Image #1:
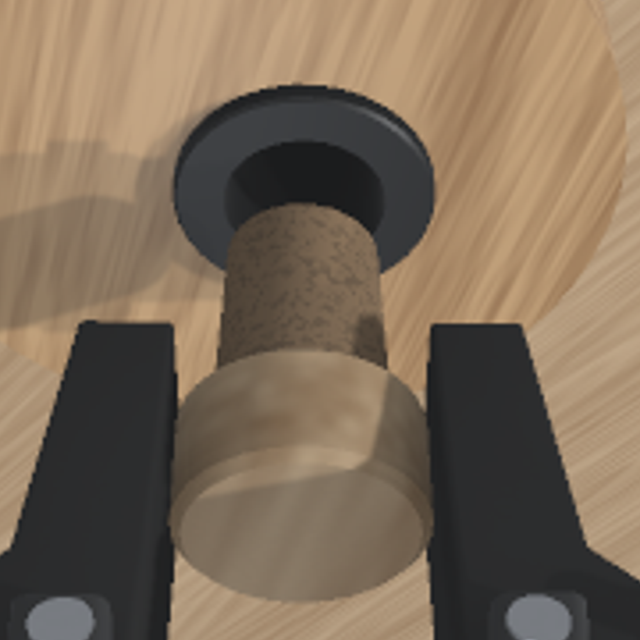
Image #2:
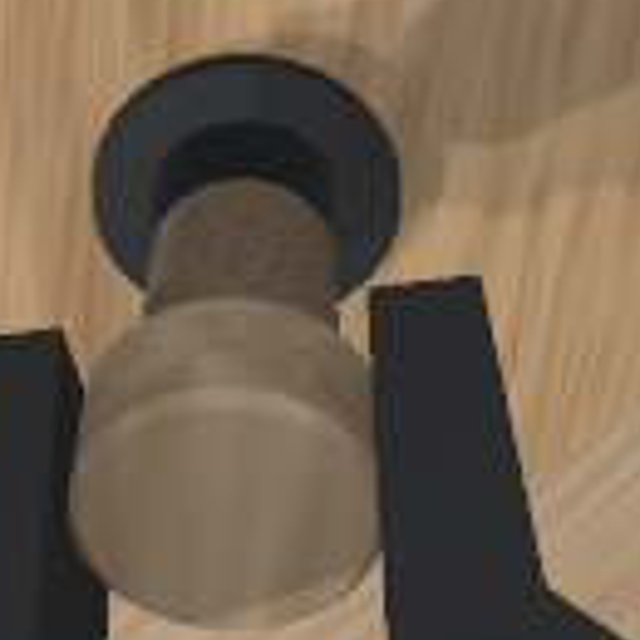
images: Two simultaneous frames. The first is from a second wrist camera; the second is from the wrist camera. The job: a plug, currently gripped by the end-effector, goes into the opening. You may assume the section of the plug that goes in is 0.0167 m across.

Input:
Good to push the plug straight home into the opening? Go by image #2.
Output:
Yes. It's lined up and straight, so guide it straight in.
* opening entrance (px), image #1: (304, 203)
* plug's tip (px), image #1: (302, 259)
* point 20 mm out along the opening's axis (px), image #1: (304, 343)
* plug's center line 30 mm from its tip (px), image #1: (302, 495)
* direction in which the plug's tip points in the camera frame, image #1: [-0.03, -0.78, 0.63]
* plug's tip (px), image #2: (244, 255)
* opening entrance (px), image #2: (245, 204)
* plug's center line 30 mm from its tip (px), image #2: (230, 482)
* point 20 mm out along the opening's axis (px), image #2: (237, 337)
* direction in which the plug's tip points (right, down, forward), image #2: [0.03, -0.58, 0.82]
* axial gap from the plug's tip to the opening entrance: 0.0083 m
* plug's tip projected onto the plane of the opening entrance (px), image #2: (247, 202)
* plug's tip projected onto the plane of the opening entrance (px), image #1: (302, 204)
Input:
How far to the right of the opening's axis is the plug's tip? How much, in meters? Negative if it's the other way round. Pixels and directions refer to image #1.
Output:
-0.0002
